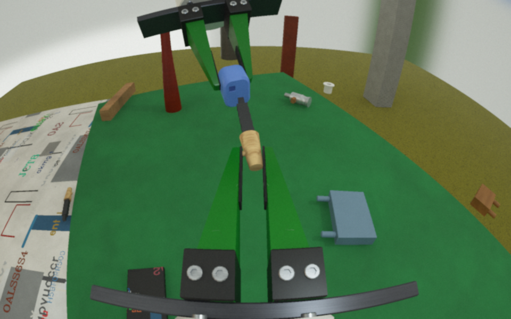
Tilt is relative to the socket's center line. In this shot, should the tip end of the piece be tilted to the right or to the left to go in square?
It should be tilted to the left.
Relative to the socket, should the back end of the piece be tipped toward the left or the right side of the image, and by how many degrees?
Toward the right side, 7.0 degrees
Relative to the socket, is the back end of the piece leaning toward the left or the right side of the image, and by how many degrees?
Toward the left side, 7.0 degrees
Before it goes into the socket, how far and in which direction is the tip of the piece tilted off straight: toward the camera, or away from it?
3.3° away from the camera
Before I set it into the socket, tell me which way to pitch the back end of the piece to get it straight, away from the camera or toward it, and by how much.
Away from the camera by 3.3°
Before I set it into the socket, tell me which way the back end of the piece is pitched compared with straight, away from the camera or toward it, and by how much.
Toward the camera by 3.3°
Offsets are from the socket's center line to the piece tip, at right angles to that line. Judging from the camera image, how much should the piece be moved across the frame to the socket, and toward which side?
2.1 mm toward the left
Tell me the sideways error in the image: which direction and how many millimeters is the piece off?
Right, 2.1 mm
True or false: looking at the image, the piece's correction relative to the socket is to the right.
False
